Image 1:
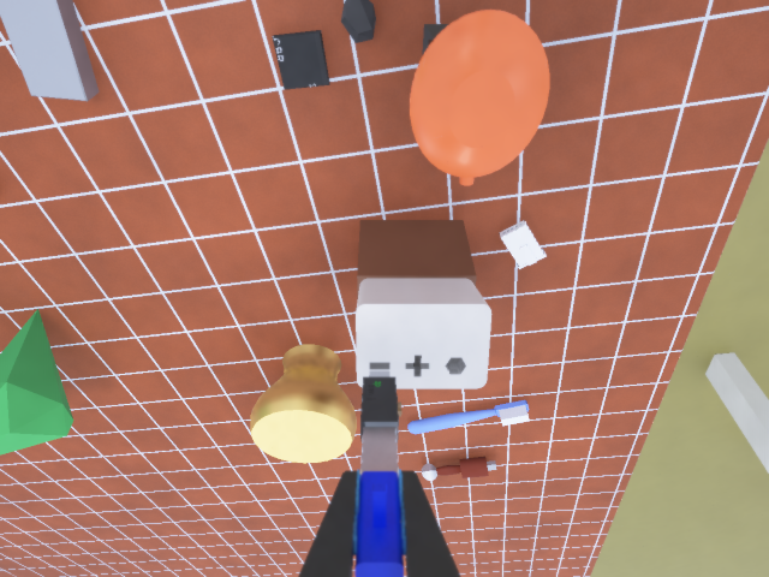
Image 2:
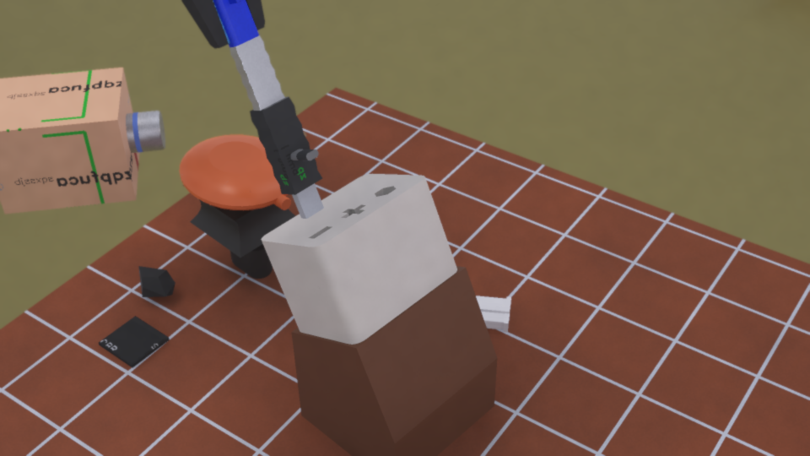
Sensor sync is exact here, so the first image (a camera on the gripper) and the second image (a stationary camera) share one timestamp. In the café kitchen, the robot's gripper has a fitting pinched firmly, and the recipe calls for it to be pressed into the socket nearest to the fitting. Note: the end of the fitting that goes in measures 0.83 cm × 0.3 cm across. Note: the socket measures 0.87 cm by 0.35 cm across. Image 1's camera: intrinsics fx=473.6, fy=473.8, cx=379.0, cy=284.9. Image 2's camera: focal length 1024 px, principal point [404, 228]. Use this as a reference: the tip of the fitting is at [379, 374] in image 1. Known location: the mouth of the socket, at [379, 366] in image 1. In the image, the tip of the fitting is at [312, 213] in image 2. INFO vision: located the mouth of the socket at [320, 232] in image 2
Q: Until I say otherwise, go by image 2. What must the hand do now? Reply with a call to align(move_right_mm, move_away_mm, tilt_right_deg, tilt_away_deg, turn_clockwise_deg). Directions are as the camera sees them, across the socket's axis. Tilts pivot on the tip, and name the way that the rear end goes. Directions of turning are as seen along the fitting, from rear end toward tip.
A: align(0.0, 0.0, 0, 0, 0)
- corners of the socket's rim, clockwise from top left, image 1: [369, 362], [389, 362], [389, 369], [369, 369]
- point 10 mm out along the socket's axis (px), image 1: [379, 377]
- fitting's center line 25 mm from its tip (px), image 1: [379, 406]
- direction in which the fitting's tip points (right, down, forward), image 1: [0.00, -0.28, 0.96]
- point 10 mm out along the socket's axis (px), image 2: [310, 207]
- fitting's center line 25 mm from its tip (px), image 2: [286, 148]
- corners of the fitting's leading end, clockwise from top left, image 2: [302, 218], [318, 208], [323, 208], [306, 218]
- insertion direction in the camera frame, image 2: [0.32, 0.88, 0.34]
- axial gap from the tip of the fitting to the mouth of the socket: 7.5 mm
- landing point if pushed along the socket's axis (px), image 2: [320, 232]
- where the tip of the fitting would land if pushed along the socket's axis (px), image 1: [379, 366]
